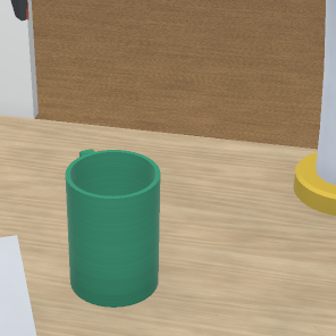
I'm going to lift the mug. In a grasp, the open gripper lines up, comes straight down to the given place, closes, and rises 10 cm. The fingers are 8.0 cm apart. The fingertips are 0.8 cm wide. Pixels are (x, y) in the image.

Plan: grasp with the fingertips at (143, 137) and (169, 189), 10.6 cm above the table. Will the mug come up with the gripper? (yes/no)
no
